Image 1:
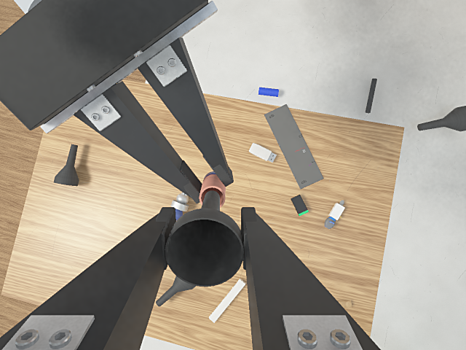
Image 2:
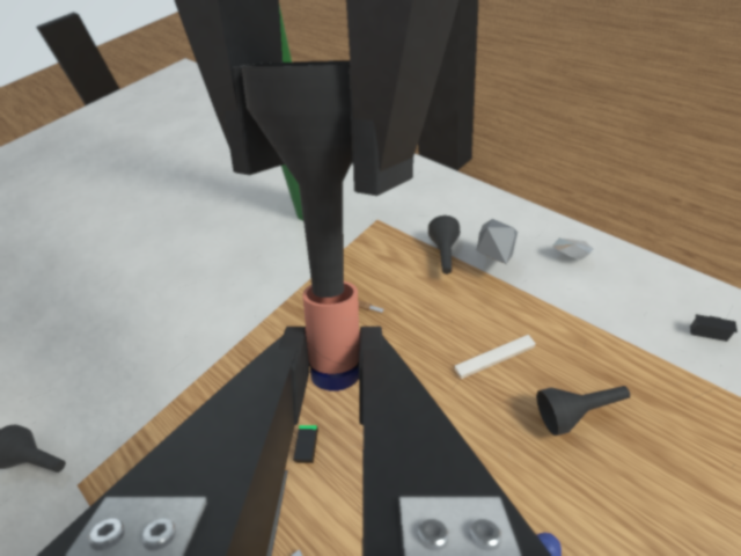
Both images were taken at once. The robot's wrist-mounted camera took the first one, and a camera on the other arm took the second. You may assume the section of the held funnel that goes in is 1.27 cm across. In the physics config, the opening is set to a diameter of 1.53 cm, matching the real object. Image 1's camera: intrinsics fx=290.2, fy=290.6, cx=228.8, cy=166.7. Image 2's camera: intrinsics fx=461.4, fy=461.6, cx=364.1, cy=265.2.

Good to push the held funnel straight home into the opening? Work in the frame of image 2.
Yes. It's lined up and straight, so slide it straight in.
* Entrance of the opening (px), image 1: (212, 198)
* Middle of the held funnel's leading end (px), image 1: (212, 197)
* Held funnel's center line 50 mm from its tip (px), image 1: (207, 235)
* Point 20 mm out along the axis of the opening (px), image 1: (210, 210)
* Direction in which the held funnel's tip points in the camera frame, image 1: [0.00, -0.28, 0.96]
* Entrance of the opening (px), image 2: (330, 292)
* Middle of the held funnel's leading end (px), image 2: (328, 290)
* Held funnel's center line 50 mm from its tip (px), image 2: (317, 129)
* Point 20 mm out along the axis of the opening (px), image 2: (326, 234)
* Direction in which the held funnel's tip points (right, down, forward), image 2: [0.03, 0.90, 0.43]
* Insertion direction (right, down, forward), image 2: [0.03, 0.90, 0.43]
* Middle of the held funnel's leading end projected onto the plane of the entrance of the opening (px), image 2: (328, 293)
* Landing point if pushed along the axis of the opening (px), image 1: (212, 196)
